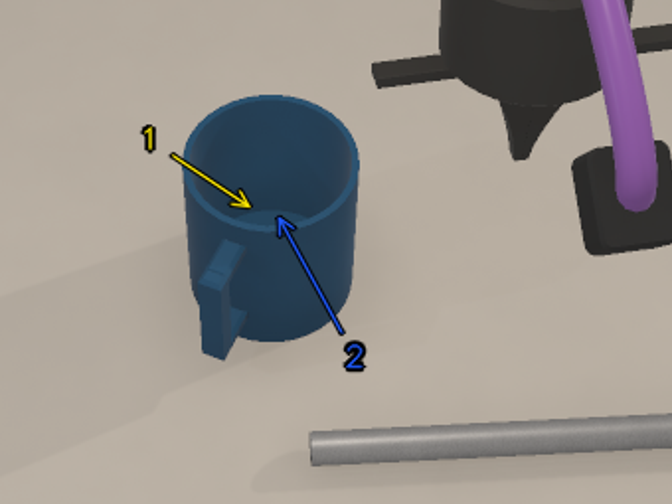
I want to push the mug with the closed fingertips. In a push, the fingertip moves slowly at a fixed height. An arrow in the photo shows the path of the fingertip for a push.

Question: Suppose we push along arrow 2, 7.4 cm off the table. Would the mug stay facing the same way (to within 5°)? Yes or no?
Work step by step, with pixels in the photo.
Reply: The push goes from (341, 332) to (279, 218).
In the photo, it goes mostly up.
The center of mass is at (266, 237). Projected to the push's height, it's at (266, 195).
The push's line passes through the center of mass.
Pushing up, through the center of mass, slides it with almost no turn.
Answer: Yes
